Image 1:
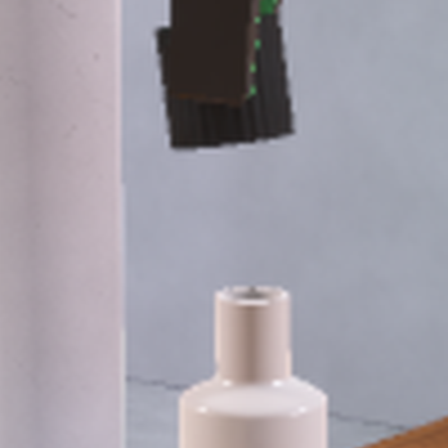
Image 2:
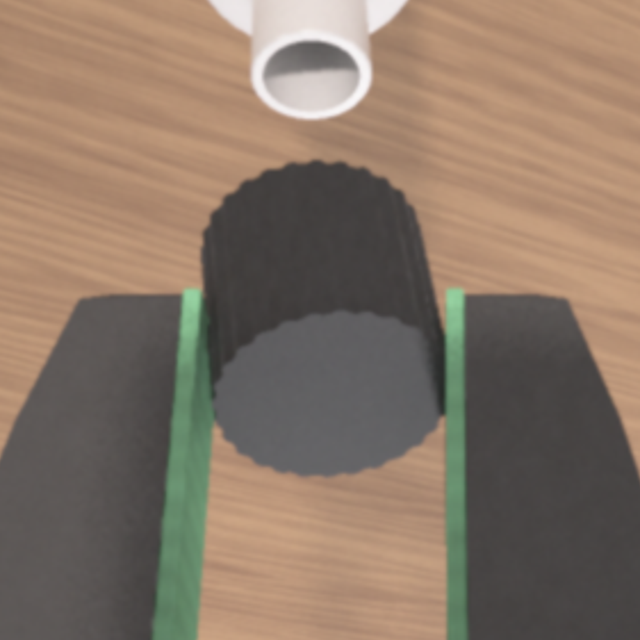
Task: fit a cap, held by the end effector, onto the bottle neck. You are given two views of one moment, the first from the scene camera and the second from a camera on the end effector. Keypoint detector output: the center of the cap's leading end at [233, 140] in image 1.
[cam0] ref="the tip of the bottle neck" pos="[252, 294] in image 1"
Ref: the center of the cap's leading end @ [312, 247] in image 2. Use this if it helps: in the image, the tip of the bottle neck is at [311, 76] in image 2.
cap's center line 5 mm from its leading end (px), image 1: [228, 106]
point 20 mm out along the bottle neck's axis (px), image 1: [251, 161]
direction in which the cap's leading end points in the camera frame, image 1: [0.12, 0.96, 0.27]
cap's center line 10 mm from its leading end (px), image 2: [324, 331]
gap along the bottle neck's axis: 23 mm
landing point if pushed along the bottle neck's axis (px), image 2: [306, 55]
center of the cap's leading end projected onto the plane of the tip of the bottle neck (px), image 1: [234, 294]
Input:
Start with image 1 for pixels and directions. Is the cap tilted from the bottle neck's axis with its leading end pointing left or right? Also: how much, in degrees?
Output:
right, 7 degrees
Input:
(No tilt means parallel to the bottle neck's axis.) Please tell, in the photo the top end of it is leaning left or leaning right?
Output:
left
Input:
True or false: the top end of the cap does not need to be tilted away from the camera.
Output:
True
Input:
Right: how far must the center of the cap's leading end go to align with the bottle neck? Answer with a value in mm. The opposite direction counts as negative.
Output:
3
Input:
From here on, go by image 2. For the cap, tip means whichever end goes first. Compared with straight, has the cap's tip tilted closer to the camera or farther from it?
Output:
Farther from the camera.
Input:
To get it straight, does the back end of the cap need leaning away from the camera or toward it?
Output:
Away from the camera
